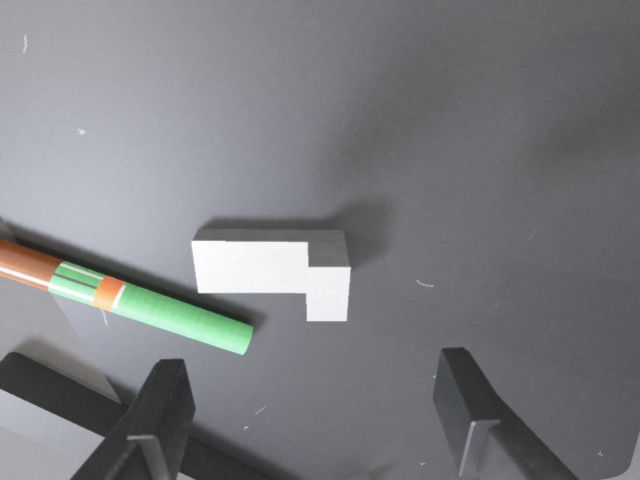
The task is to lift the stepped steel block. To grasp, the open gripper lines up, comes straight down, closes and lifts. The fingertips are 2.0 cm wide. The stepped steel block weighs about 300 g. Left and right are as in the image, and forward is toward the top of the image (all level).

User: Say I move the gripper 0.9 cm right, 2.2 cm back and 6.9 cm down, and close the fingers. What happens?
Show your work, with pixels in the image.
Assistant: Open fingertips: (250, 305) and (408, 299)
Their height above the table: 1.9 cm
Way in: clear.
The fingers overlap it by 1.6 cm from their tips.
Width at the pads: 1.7 cm
Once gripped, the pads press on it head-on.
Weight: about 300 g
Center of mass: (286, 266), 2.2 cm horizontally from the middle of where it's gripped
The pads can hold that.
Answer: It's held firmly, and lifts cleanly.

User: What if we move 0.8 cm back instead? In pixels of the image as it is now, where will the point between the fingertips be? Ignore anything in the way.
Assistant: (314, 396)

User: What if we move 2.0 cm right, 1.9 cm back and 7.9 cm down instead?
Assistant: (348, 284)

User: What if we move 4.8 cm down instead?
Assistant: (311, 290)

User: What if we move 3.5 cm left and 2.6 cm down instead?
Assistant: (218, 328)

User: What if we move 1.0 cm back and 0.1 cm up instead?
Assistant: (314, 404)

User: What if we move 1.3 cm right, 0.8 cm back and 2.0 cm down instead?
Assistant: (347, 353)

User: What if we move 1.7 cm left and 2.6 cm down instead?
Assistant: (267, 325)
